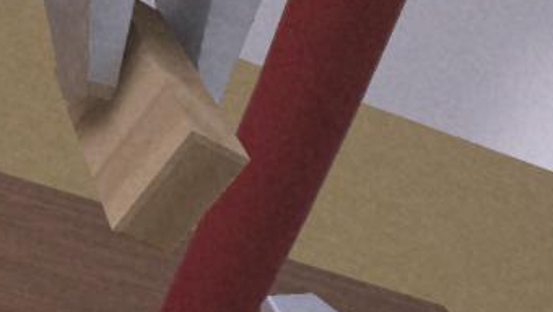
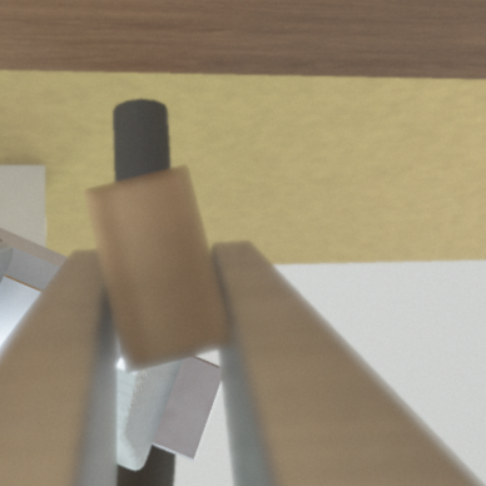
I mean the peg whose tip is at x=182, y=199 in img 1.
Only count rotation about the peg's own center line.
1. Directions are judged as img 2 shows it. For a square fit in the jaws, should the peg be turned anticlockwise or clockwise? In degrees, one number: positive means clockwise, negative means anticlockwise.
11

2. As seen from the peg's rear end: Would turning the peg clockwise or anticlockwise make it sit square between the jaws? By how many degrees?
11° clockwise

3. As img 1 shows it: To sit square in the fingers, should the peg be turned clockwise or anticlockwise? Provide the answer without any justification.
anticlockwise
